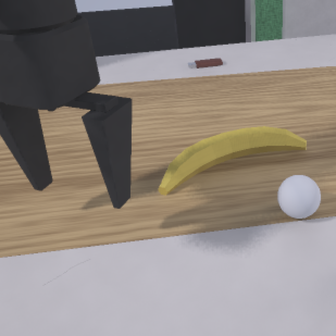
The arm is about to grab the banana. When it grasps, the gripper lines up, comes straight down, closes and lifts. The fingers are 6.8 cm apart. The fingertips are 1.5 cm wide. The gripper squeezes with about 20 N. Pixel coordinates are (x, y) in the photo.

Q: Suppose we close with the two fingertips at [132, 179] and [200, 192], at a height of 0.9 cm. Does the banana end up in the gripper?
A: No.
